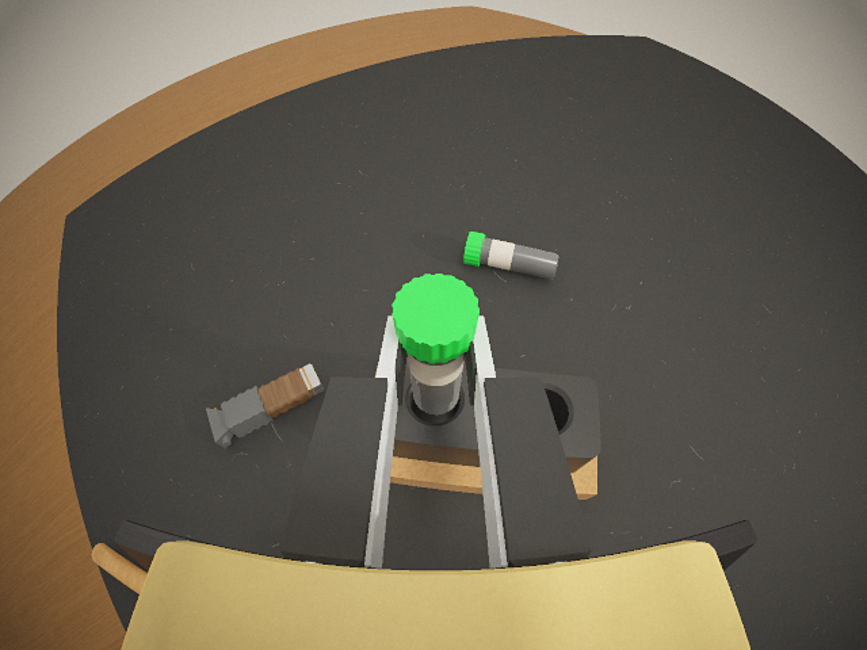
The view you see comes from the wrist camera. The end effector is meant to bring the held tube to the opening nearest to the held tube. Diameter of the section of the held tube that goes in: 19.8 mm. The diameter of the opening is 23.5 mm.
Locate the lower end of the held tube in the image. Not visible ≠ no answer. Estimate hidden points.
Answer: [436, 393]
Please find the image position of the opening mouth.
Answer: [435, 398]
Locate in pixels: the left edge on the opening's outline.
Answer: [409, 398]
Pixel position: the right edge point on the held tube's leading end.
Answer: [456, 393]
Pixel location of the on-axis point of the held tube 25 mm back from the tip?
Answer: [436, 369]
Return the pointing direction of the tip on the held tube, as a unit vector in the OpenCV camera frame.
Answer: [0.00, 0.51, 0.86]
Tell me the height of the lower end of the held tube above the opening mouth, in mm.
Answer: 9
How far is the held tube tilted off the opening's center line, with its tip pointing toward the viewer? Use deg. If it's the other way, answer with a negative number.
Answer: -3
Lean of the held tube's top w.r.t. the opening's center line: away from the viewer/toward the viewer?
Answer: Toward
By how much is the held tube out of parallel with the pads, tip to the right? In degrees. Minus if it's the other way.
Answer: 0
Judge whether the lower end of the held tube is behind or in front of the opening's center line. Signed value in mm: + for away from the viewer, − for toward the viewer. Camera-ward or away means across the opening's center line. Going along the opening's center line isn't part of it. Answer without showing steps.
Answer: -2
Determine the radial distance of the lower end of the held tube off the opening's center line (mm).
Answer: 2
